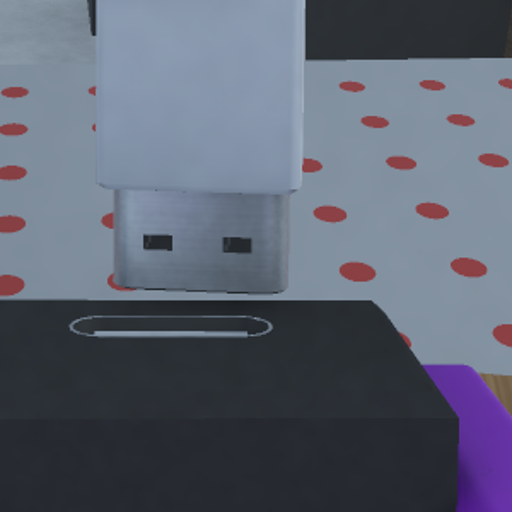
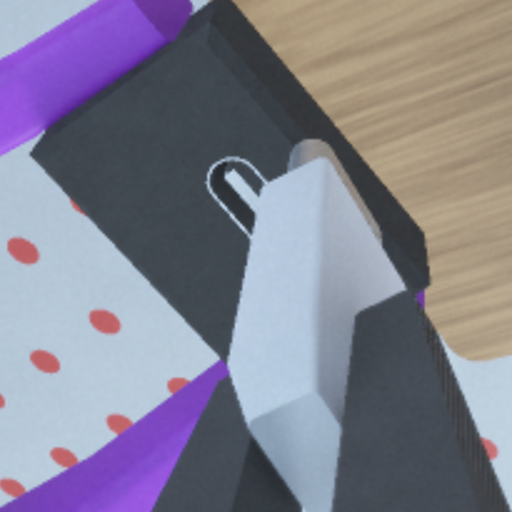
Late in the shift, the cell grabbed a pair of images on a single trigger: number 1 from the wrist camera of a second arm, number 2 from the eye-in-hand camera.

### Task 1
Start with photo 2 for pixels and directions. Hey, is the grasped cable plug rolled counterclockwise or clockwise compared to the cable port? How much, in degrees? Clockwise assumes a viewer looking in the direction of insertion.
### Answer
clockwise, 9°
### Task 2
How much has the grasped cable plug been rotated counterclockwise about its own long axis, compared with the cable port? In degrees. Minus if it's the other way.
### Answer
-9
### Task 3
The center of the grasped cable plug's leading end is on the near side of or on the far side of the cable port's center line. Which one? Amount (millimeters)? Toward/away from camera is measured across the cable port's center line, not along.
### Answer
near side, 4.5 mm
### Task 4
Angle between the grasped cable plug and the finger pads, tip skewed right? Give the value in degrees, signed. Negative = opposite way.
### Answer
0
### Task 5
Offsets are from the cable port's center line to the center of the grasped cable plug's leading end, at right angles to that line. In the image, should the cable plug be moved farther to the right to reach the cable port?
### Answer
No
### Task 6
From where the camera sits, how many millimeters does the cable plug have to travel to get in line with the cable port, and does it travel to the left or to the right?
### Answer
9.4 mm, to the left
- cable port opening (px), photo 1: (171, 326)
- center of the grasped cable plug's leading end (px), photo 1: (200, 285)
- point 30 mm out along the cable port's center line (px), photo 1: (173, 20)
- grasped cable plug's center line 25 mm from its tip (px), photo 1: (202, 52)
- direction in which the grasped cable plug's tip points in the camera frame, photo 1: [-0.01, 1.00, 0.08]
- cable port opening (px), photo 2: (263, 216)
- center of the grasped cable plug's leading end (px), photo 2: (336, 197)
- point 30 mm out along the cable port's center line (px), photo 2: (239, 349)
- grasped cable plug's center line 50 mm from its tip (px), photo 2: (325, 462)
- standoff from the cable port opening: 1.5 mm
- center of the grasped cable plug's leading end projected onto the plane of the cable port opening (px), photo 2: (336, 192)
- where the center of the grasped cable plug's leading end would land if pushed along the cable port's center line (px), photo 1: (199, 299)
